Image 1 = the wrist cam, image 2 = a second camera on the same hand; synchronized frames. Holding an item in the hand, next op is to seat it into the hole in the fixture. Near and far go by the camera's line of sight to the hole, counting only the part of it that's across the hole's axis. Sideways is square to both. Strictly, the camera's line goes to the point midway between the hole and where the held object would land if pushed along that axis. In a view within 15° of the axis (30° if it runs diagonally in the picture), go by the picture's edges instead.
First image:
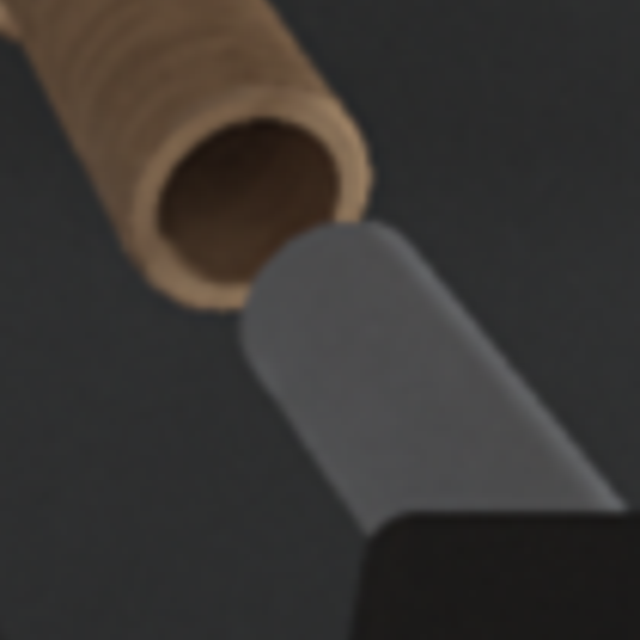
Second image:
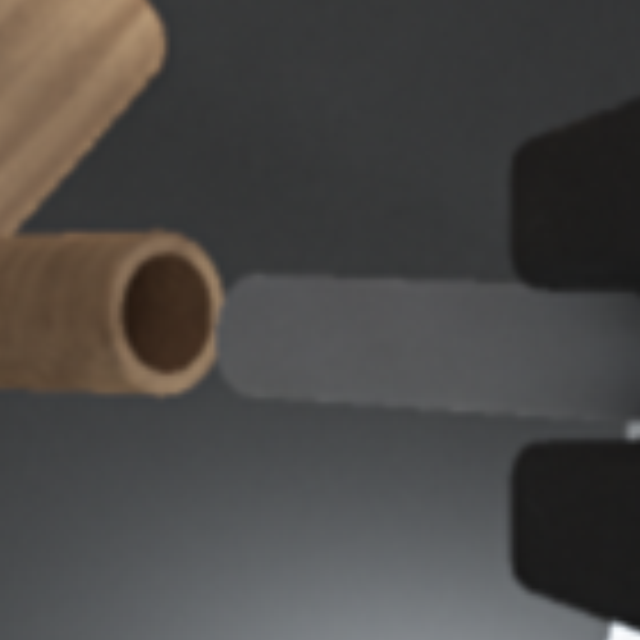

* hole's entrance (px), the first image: (249, 203)
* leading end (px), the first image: (331, 305)
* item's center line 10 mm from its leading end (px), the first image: (422, 427)
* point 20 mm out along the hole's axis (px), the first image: (391, 438)
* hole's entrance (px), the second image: (168, 313)
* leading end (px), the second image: (255, 335)
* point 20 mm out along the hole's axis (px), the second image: (371, 314)
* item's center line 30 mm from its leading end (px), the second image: (607, 353)
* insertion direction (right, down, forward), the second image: [-0.86, -0.02, 0.51]
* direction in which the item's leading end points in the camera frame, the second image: [-0.90, -0.05, 0.44]
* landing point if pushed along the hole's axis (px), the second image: (183, 334)
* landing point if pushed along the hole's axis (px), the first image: (282, 224)
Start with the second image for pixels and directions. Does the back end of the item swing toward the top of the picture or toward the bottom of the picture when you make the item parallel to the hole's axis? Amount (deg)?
up, 2 degrees
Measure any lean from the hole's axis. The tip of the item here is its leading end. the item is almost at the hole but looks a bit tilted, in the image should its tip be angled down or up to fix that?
its tip should be angled down.
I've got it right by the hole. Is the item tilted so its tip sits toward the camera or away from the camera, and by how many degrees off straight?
Tip toward the camera, 4°
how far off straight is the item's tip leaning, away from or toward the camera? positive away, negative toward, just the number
-4°
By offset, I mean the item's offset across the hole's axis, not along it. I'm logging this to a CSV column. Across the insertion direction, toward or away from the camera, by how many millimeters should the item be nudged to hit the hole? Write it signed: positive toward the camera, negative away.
1.5
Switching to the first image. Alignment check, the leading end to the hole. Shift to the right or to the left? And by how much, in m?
left, 0.0008 m
